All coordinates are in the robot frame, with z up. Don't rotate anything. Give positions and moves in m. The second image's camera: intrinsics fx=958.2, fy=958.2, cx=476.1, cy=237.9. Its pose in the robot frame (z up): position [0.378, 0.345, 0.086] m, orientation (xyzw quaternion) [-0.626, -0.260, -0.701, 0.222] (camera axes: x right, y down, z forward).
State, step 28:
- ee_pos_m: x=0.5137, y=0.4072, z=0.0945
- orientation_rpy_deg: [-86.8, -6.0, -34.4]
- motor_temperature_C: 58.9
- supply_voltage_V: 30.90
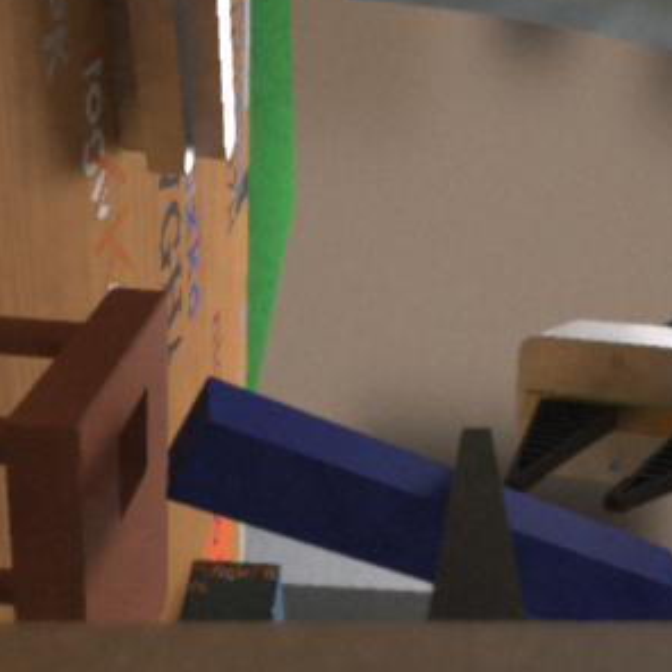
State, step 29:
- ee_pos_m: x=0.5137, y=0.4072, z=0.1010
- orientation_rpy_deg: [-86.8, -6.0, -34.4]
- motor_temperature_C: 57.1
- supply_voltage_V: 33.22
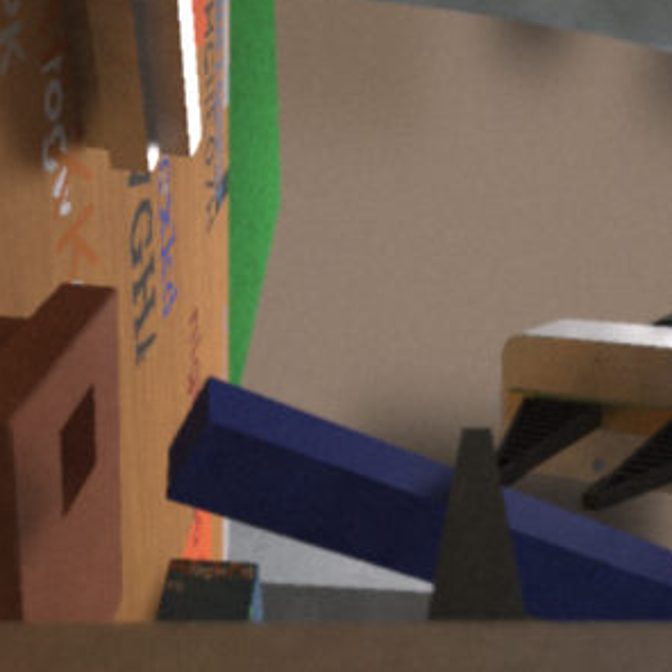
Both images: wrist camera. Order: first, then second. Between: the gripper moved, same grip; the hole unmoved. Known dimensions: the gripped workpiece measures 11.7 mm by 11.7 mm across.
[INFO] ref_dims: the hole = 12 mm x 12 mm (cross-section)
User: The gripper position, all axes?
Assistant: x=0.5137, y=0.4072, z=0.1010
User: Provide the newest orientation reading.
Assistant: [-86.8, -6.0, -34.4]
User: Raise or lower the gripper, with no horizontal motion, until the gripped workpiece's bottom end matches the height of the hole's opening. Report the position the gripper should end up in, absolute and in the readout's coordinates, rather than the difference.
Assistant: x=0.5137, y=0.4072, z=0.0891
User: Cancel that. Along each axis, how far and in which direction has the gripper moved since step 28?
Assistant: x=0.0000, y=0.0000, z=0.0065
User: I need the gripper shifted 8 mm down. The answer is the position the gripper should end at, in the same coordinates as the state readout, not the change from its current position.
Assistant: x=0.5137, y=0.4072, z=0.0930
